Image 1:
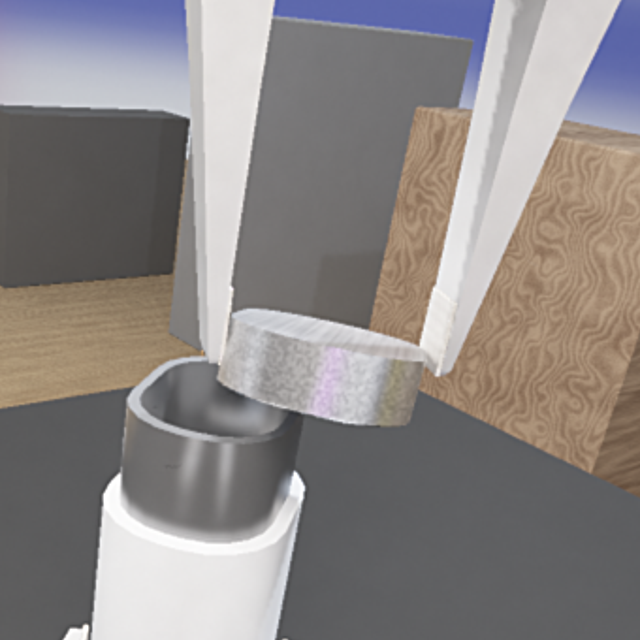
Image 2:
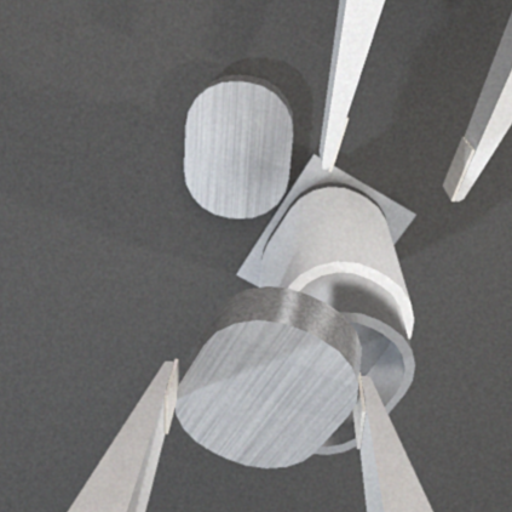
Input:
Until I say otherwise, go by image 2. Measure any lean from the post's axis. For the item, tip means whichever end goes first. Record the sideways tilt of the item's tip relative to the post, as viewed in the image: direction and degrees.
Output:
Right, 8°

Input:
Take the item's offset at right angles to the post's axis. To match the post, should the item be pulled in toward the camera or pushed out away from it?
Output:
Pushed out

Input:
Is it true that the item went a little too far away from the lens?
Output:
No

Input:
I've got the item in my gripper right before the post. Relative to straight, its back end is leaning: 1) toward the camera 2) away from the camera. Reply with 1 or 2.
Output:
2

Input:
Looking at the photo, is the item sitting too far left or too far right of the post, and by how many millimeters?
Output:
Too far left, 17.0 mm

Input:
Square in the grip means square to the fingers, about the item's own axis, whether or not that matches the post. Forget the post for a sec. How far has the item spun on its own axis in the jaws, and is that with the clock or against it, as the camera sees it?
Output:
23 degrees with the clock

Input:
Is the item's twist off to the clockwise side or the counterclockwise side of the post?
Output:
counterclockwise

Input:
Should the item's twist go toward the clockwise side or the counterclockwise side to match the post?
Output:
clockwise

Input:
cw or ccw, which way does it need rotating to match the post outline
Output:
cw
